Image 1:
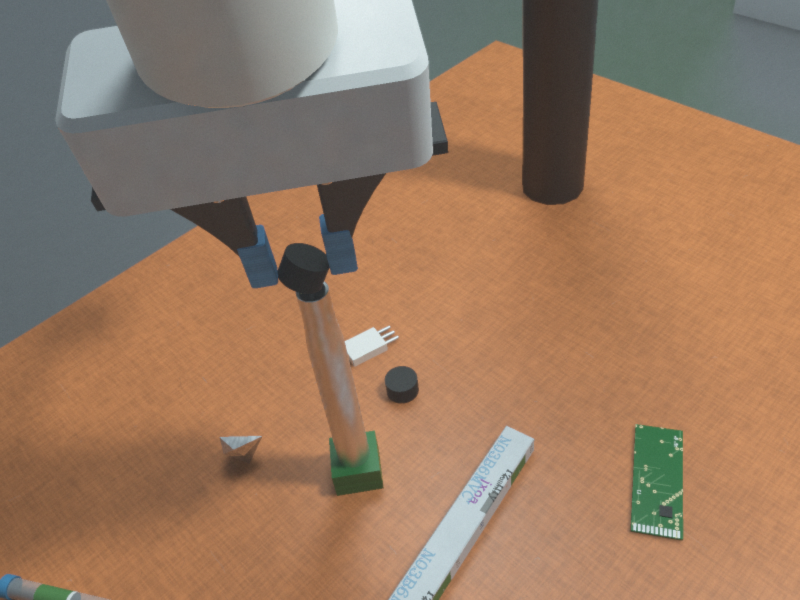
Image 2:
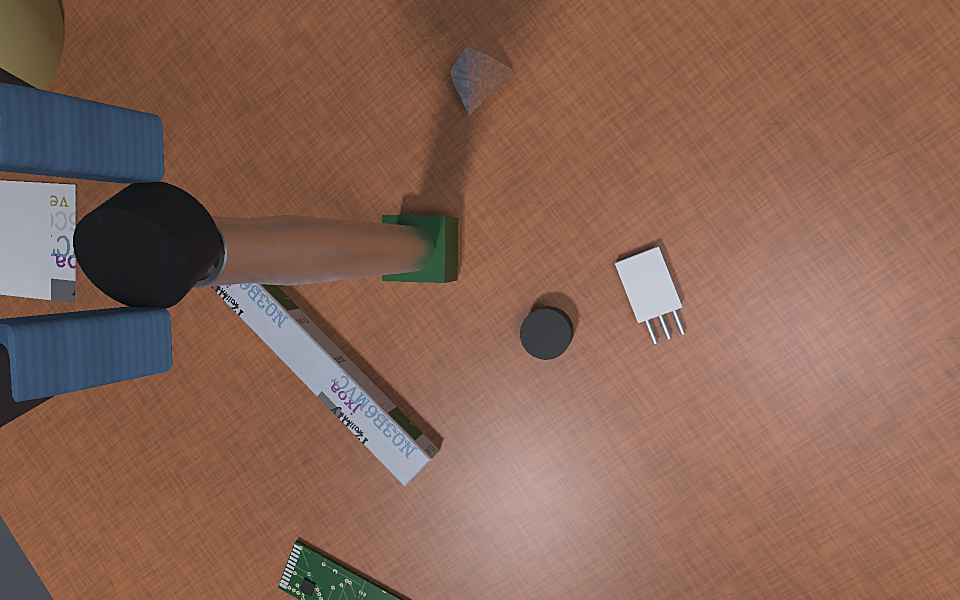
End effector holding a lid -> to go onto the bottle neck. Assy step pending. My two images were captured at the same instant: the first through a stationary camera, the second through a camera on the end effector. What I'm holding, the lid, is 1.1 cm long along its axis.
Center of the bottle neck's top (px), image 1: [312, 290]
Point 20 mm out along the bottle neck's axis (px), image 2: [106, 252]
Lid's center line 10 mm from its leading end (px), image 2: [136, 258]
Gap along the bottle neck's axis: 6.7 mm
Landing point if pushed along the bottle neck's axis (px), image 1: [302, 291]
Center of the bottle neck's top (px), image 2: [194, 251]
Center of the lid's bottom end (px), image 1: [299, 279]
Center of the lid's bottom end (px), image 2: [167, 229]
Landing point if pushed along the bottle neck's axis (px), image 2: [193, 230]
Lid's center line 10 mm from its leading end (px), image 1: [307, 259]
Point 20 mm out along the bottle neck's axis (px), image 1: [302, 253]

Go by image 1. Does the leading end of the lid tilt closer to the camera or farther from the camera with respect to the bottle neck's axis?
Closer

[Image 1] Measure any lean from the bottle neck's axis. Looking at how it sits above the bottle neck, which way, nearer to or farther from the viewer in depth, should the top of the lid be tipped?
Toward the viewer

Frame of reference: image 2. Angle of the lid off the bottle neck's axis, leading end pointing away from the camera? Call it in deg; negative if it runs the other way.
8

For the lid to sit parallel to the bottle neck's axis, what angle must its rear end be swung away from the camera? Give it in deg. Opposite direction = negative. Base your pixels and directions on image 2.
8

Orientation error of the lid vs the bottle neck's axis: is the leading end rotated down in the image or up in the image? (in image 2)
Up

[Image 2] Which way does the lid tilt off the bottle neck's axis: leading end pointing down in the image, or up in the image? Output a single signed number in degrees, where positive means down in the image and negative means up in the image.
-28
